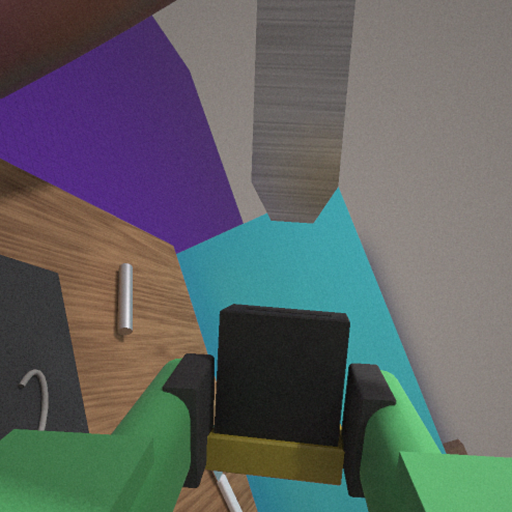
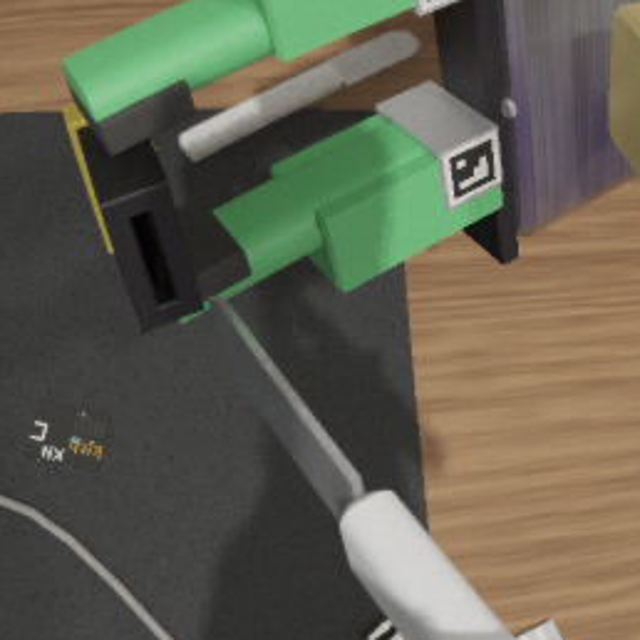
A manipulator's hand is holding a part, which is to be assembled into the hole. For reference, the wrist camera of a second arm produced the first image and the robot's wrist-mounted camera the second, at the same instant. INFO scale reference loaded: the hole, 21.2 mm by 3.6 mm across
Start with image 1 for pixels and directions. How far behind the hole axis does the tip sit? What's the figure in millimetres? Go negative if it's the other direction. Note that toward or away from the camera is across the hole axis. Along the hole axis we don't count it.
-6
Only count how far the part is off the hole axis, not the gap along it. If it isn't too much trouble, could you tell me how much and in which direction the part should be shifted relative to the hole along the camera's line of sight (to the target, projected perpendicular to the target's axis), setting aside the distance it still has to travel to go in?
6 mm away from the camera
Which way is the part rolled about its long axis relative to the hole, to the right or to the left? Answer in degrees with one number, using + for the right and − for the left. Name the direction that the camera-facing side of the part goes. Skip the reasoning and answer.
0.0
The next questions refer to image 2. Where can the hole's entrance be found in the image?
[154, 261]
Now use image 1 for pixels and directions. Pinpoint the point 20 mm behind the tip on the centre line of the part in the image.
[298, 124]
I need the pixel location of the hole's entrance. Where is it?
[286, 311]
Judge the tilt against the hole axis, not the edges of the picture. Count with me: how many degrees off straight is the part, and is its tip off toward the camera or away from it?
7.2 degrees, away from the camera.
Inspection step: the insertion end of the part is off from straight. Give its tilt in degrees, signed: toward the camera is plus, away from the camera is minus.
-7.2°
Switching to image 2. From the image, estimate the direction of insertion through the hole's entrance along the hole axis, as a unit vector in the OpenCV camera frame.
[-0.49, -0.64, 0.59]
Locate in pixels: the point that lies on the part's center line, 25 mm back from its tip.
[280, 408]
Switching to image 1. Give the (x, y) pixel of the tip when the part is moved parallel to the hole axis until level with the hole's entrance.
[285, 315]
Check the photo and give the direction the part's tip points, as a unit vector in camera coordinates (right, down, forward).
[-0.06, 0.96, 0.28]
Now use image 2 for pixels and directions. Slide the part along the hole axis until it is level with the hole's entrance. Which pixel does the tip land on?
[185, 249]
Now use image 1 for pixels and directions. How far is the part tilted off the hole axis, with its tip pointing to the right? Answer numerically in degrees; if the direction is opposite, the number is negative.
0.6
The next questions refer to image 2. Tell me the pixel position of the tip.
[215, 317]
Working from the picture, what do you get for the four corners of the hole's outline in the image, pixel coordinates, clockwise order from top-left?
[130, 219], [149, 212], [177, 301], [159, 307]
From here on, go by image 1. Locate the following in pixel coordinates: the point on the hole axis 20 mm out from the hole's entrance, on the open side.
[292, 229]
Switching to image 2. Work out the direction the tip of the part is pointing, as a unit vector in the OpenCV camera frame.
[-0.60, -0.59, 0.54]
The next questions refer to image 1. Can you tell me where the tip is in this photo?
[292, 222]
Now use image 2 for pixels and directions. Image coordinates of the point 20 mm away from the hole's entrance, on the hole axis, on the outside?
[180, 327]
